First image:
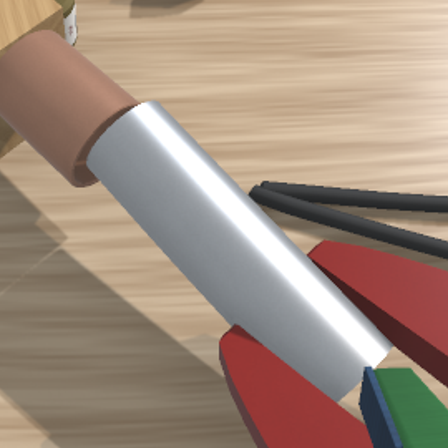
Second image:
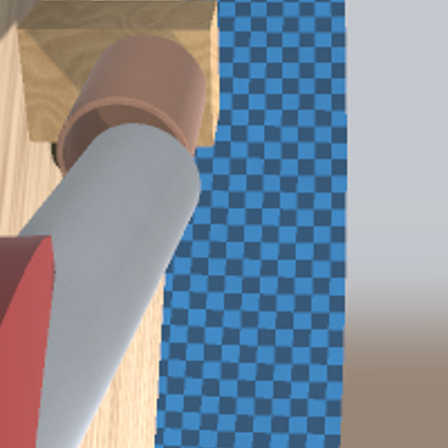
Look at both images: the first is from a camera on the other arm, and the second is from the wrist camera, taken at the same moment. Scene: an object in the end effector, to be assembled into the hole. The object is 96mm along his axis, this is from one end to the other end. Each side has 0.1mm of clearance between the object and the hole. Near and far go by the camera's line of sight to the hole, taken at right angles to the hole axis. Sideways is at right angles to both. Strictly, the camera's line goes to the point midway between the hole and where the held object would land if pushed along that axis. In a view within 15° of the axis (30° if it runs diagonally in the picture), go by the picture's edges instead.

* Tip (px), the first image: [124, 135]
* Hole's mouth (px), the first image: [109, 147]
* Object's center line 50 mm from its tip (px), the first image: [240, 260]
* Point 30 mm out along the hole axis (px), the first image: [182, 211]
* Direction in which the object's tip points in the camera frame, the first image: [-0.65, -0.66, 0.38]
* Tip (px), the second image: [140, 179]
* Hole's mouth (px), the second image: [122, 159]
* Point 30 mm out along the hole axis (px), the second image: [97, 231]
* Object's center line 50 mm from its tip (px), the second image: [65, 298]
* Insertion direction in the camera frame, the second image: [0.14, -0.35, 0.93]
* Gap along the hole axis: 2.0 mm
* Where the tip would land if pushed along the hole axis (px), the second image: [141, 175]
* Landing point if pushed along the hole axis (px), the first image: [119, 131]
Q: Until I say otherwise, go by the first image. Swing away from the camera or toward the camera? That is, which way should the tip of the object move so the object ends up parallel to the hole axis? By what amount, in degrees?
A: Away, 5 degrees
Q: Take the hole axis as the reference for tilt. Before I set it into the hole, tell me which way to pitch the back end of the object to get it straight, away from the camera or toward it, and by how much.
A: Toward the camera by 5°
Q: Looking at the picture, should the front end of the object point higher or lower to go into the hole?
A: lower
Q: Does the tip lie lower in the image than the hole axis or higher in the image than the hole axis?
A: Higher
